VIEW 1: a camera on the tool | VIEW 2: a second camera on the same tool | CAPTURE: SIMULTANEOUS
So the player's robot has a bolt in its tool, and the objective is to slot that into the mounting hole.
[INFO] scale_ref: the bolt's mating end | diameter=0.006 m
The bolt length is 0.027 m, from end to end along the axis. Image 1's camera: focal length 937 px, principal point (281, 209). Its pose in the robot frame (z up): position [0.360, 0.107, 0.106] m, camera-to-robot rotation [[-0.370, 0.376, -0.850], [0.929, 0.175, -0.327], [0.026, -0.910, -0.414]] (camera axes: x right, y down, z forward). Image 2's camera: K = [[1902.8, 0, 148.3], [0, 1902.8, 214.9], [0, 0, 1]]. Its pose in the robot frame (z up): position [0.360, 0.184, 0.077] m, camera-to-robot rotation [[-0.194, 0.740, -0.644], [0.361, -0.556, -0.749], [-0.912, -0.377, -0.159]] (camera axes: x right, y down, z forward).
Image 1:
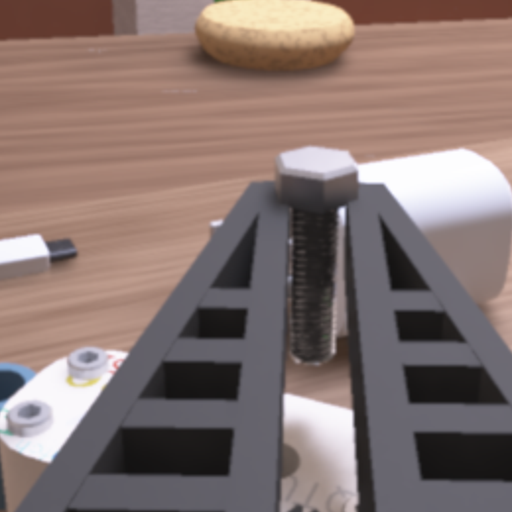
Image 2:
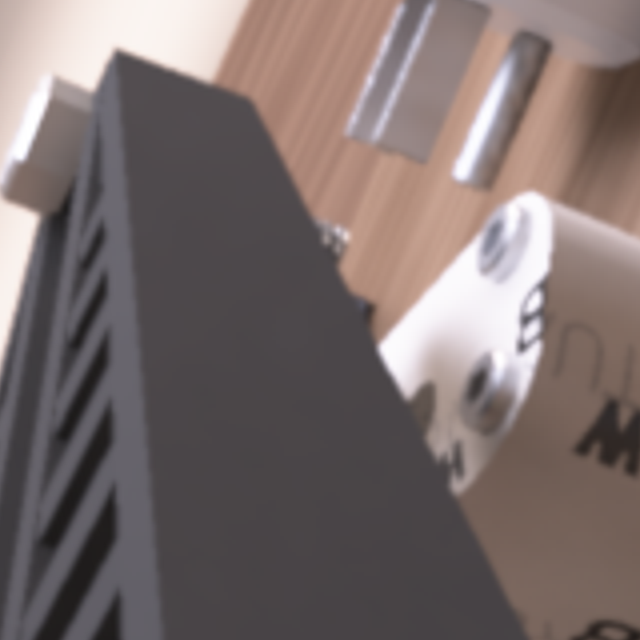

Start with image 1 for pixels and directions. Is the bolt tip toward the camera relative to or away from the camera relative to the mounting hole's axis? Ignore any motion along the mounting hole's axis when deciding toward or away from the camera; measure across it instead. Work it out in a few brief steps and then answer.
Image 1: tip at (311, 354), mounting hole at (270, 460)
Image 2: tip at (333, 263), mounting hole at (413, 426)
Let g be the gap along the axis, d the offset away from image 1's camera, and s the offset to the right in image 1
s ≈ 4.8 mm
In image 1 it looks 13.5 mm out along the axis: 0.77 g + 0.64 d - 0.02 s = 13.5
In image 2 it looks -9.6 mm across the axis (down is positive): -0.54 d - 0.84 s = -9.6
Solving: g = 9.1 mm, d = 10.3 mm
Final answer: Away

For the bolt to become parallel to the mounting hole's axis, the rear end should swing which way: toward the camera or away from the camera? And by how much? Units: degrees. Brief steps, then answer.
Tip at (311, 354)
20 mm back along its center line: (315, 212)
If it were straight, that would be at (318, 214)
The difference has a component of 2.1 px away from the camera
At about 3.42 px/mm, that's 2.1 / 3.42 = 0.6 mm
Its rear end leans asin(0.6 / 20) = 2° that way, so its tip points toward the camera
Final answer: Toward, 2°
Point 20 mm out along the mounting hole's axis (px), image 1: (273, 321)
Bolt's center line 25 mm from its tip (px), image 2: (43, 143)
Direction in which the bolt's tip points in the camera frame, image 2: [0.92, 0.38, 0.12]
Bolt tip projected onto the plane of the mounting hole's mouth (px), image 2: (433, 305)
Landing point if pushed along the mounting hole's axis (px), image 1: (309, 410)
